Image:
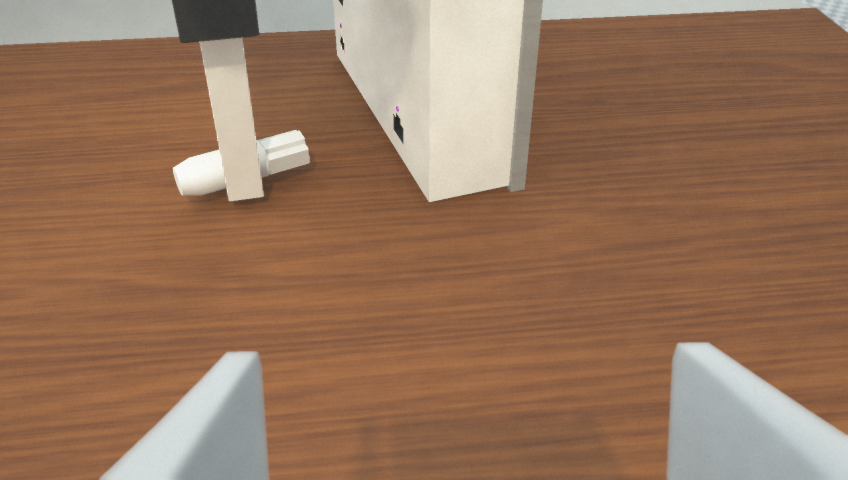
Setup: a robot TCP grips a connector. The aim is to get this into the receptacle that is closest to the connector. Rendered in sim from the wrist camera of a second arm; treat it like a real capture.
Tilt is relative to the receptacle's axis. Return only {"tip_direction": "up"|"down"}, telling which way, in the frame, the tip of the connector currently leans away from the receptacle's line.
{"tip_direction": "up"}

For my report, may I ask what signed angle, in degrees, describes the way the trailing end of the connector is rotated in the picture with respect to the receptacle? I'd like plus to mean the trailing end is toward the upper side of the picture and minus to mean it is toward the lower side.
-5°

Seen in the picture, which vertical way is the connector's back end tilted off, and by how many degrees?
Down, 5°

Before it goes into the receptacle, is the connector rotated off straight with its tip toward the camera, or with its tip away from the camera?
It's rotated with its tip away from the camera.

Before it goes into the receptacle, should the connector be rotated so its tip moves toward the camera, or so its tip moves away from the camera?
It should be rotated so its tip moves toward the camera.

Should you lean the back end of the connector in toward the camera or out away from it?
away
